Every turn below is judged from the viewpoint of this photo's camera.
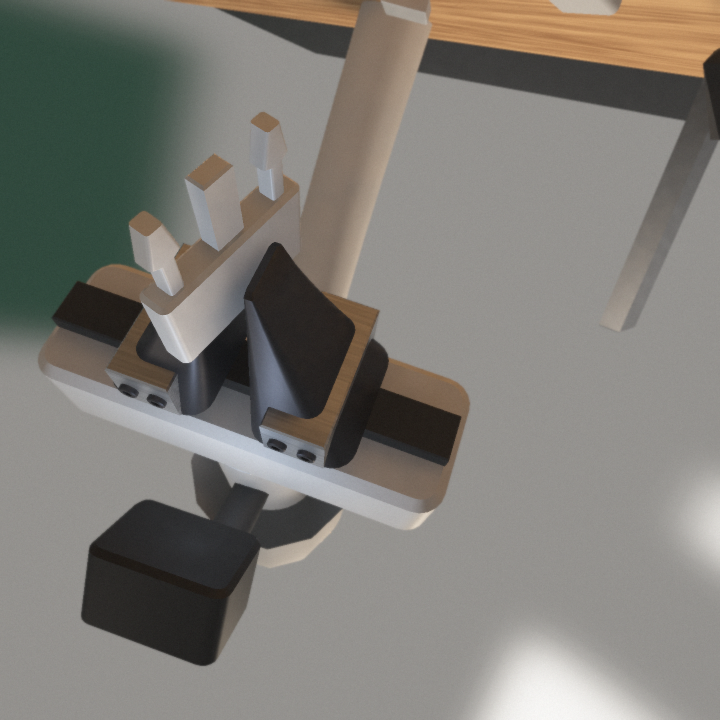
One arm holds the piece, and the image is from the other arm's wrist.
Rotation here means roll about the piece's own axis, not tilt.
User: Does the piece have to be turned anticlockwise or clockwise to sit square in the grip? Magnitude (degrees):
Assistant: 17° anticlockwise
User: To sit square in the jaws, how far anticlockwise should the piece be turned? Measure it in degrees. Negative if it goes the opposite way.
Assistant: 17
